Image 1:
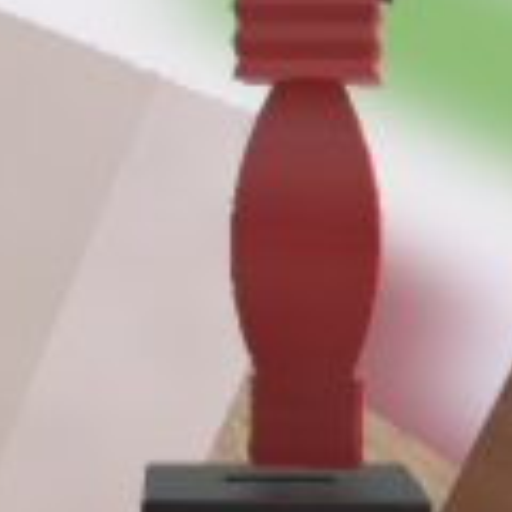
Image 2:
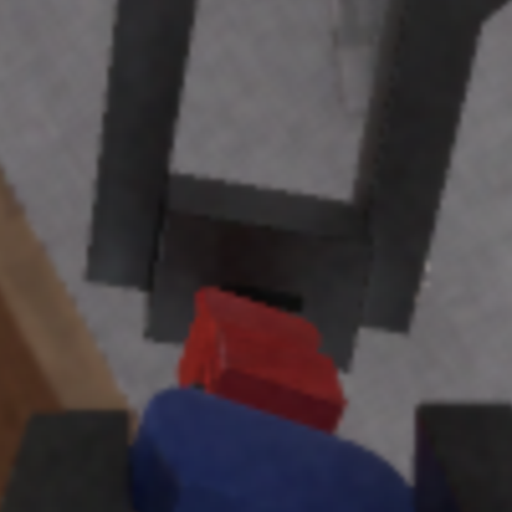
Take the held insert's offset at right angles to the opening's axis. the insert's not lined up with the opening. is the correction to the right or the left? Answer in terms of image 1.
to the left
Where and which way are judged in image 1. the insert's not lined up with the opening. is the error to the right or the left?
to the right
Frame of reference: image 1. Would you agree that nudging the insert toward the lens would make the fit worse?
No
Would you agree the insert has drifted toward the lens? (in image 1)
No
